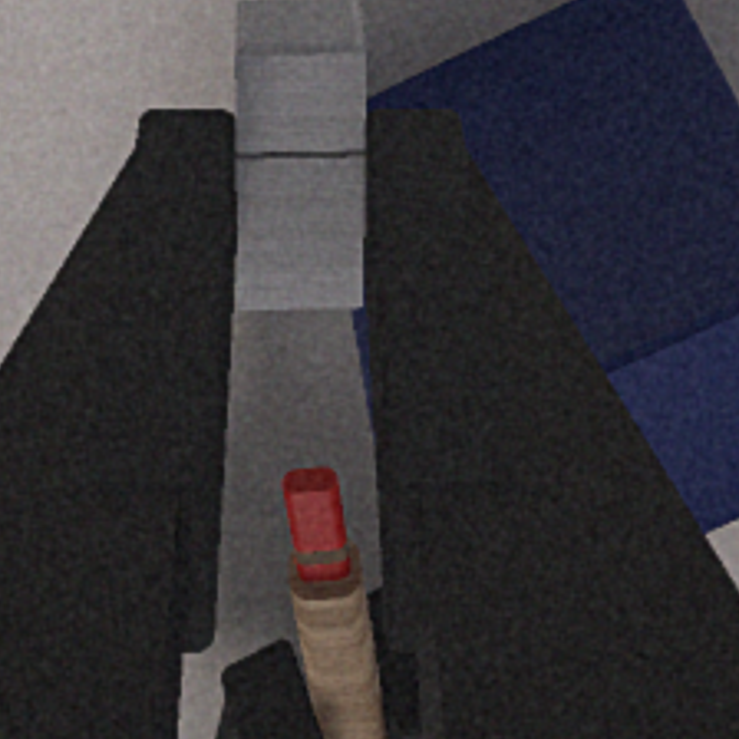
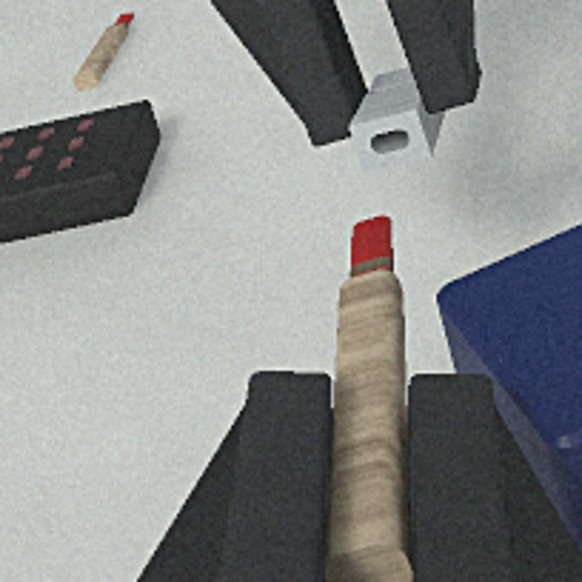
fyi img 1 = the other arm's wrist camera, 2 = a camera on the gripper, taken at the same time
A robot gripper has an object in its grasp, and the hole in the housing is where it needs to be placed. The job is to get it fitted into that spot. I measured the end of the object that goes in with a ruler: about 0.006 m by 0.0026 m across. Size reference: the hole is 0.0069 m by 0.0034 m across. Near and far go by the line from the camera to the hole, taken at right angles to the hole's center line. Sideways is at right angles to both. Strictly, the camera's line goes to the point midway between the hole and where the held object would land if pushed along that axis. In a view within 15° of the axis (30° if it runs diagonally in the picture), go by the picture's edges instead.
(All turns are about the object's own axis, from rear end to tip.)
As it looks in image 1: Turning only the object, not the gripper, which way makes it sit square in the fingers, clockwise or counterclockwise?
Counterclockwise
